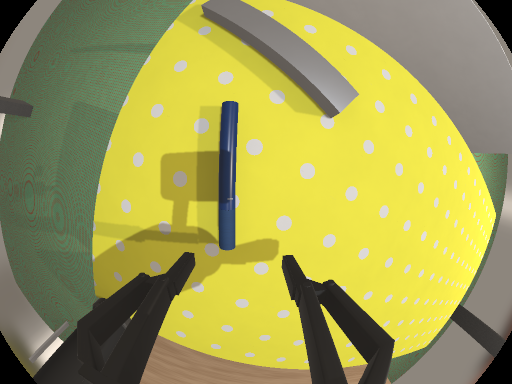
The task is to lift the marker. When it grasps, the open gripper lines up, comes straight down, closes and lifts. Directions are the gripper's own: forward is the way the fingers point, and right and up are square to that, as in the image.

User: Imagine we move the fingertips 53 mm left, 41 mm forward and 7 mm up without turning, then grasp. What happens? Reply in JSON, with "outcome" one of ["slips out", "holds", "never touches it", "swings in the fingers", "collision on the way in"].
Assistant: {"outcome": "collision on the way in"}

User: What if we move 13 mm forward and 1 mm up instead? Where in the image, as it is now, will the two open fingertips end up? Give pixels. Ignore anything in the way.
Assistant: (198, 250) and (279, 253)

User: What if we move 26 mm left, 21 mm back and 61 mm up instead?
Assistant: (145, 186) and (249, 187)
